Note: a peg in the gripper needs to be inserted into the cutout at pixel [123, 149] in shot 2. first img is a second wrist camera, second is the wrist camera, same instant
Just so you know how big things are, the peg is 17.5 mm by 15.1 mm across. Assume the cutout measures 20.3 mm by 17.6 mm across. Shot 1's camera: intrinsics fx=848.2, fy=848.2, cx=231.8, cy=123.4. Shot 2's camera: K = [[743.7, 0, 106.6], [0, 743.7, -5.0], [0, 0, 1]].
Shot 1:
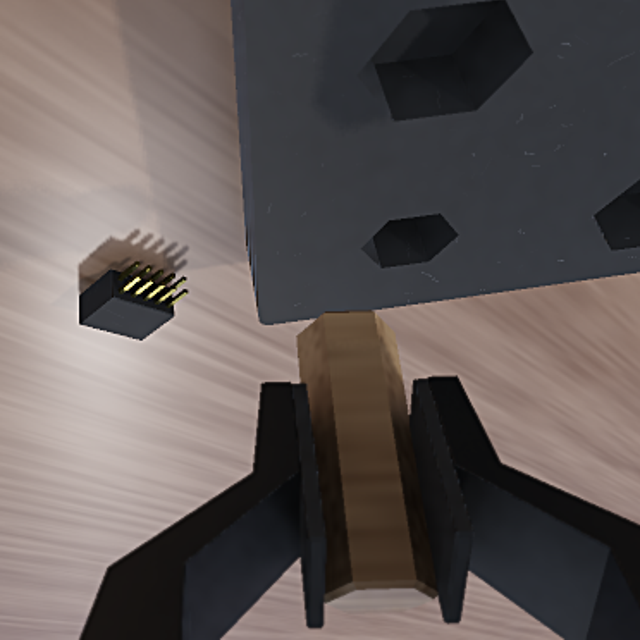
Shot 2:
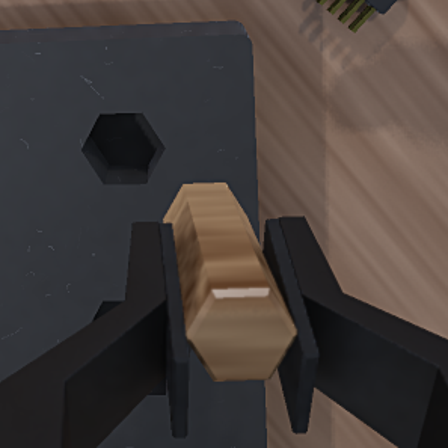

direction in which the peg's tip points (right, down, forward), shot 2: [0.00, -0.14, 0.99]
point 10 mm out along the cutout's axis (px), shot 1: (423, 284)
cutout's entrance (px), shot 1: (409, 241)
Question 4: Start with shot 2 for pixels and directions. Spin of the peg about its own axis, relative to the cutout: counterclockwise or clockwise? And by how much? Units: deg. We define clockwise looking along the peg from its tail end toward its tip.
clockwise, 1°
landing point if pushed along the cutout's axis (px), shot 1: (321, 232)
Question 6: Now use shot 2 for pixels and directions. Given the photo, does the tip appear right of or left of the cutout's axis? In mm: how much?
right, 19 mm
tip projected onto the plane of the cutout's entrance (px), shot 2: (202, 179)
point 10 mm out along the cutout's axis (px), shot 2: (119, 163)
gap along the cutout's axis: 21 mm
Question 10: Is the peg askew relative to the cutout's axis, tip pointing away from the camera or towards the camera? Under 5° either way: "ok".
ok
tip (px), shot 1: (345, 330)
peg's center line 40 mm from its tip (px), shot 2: (238, 326)
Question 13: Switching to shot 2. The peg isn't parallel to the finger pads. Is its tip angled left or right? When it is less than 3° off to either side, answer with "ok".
ok
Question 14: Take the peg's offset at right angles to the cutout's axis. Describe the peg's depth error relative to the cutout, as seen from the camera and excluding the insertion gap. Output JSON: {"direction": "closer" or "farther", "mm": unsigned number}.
{"direction": "farther", "mm": 6}
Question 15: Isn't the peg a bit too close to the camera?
No
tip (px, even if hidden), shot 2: (204, 216)
